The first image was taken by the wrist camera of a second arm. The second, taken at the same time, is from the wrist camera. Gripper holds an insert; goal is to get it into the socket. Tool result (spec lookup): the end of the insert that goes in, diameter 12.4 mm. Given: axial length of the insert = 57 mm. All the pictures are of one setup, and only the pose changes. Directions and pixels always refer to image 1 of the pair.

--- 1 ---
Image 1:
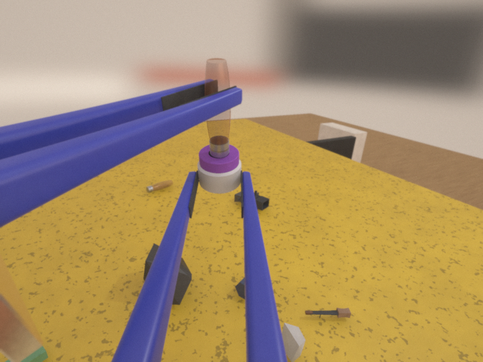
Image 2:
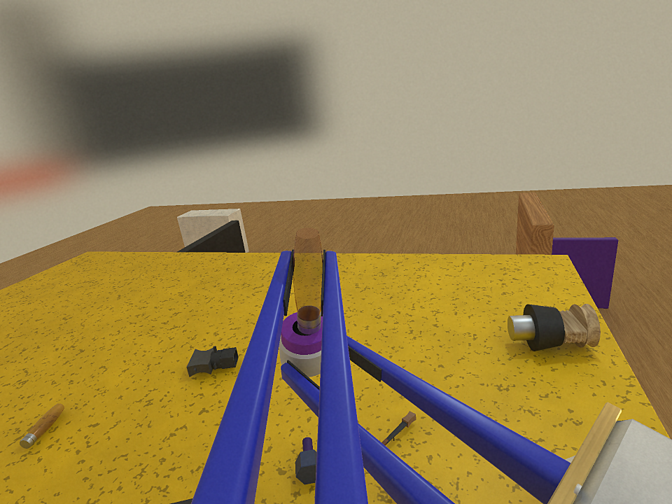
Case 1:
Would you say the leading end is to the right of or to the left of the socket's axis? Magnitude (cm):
0.04 cm right

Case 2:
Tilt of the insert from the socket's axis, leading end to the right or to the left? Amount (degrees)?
1 degree left

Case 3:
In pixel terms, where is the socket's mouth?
x=218, y=152

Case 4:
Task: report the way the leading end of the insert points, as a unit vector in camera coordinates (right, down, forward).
[-0.01, 0.79, 0.61]

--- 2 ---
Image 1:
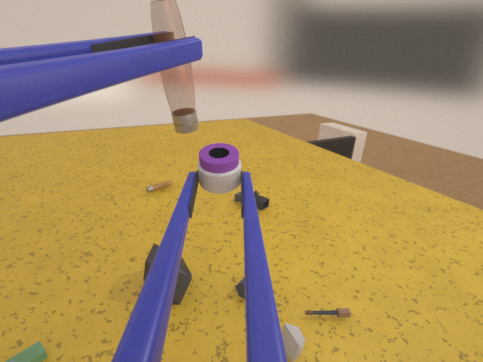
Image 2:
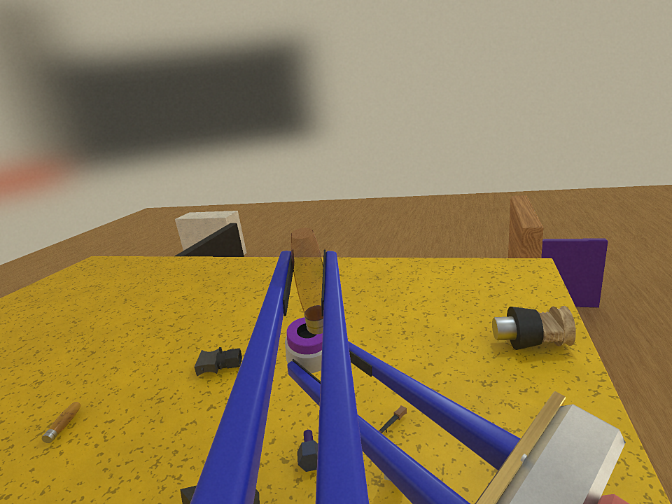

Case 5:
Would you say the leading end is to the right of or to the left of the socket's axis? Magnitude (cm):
1.73 cm left

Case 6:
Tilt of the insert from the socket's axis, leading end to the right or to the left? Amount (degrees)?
4 degrees right

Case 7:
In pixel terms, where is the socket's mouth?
x=218, y=152

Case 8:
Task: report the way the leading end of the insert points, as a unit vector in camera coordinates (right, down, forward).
[0.08, 0.84, 0.53]

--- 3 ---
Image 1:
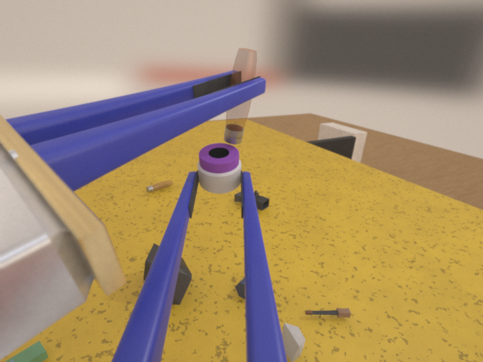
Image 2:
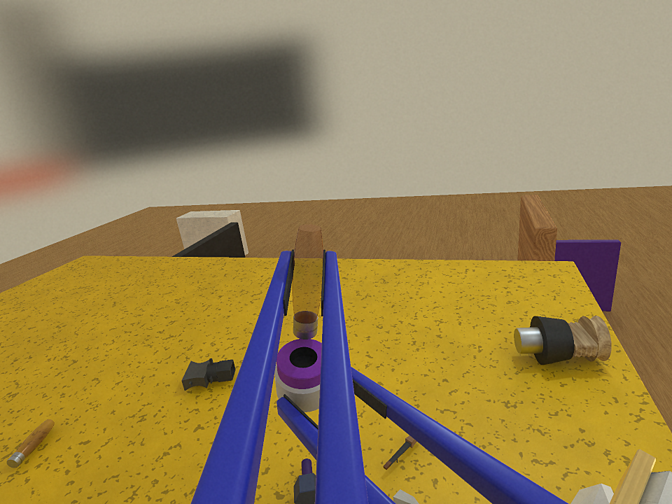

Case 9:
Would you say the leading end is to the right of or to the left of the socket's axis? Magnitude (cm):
0.93 cm right

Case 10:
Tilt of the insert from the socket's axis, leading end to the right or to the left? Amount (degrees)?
10 degrees left

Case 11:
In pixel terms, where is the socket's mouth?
x=218, y=152

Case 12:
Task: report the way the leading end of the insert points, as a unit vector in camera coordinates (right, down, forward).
[-0.16, 0.84, 0.53]

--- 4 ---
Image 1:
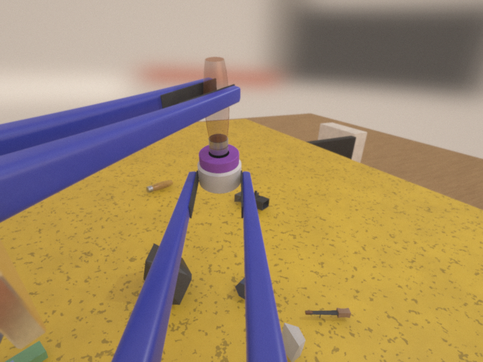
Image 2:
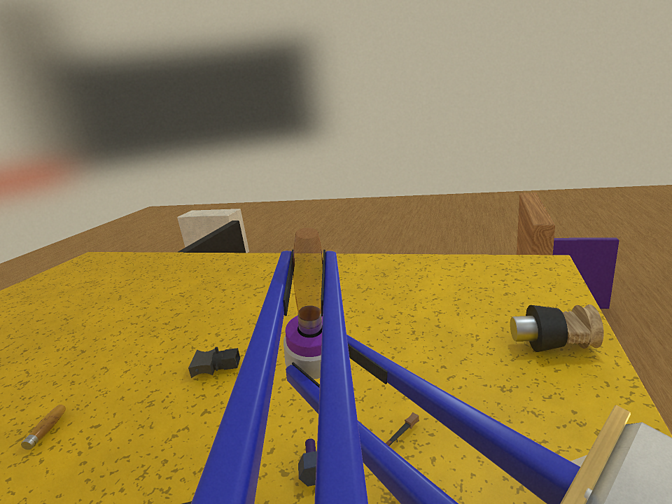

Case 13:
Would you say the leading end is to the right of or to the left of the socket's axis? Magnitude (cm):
0.00 cm

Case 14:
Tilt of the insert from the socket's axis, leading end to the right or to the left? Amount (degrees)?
0 degrees

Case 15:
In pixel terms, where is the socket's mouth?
x=218, y=152

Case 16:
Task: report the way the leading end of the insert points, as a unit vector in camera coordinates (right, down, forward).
[0.00, 0.80, 0.60]

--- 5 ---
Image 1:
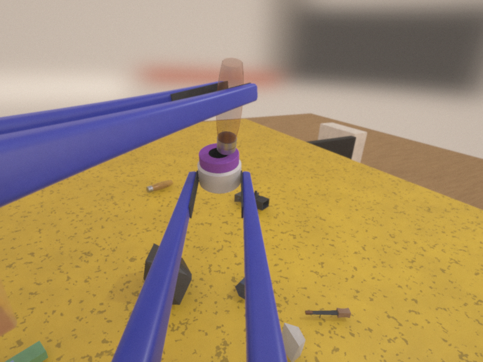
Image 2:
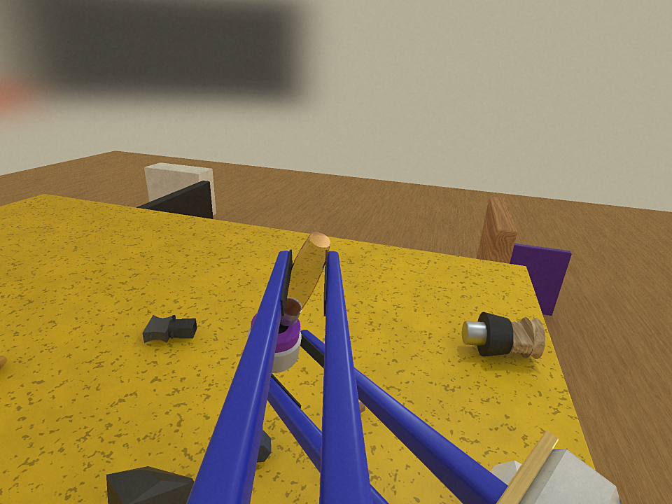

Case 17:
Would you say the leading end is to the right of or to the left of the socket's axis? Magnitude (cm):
0.48 cm right

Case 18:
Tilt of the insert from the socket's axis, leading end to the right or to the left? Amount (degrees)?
4 degrees left

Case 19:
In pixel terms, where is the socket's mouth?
x=218, y=152

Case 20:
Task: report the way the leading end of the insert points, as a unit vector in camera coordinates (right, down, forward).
[-0.08, 0.67, 0.73]
